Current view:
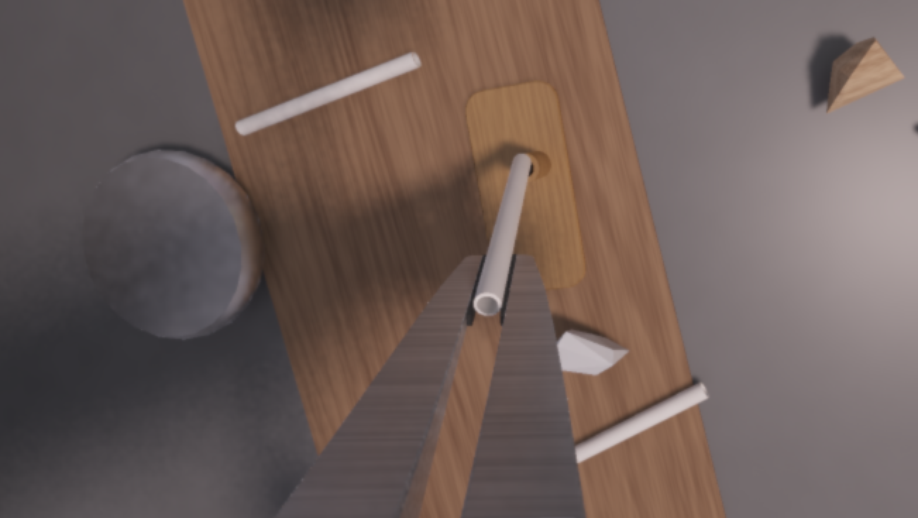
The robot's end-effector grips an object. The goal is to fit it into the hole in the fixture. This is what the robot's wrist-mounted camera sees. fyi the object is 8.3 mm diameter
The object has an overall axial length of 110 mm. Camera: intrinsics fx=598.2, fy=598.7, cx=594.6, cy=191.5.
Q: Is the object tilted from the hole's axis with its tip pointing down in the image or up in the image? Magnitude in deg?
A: 21° up

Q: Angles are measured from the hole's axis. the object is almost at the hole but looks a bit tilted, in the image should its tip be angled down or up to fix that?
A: its tip should be angled down.

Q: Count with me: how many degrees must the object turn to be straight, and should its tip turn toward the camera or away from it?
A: 5 degrees, toward the camera.

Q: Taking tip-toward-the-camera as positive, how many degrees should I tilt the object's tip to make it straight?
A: 5 degrees
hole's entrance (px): [524, 168]
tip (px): [522, 161]
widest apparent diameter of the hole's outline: 19 px
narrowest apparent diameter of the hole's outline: 18 px
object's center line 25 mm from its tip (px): [516, 184]
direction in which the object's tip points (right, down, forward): [-0.02, -0.43, 0.90]
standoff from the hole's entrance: 4 mm
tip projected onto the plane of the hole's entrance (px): [524, 161]
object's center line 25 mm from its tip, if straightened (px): [505, 165]
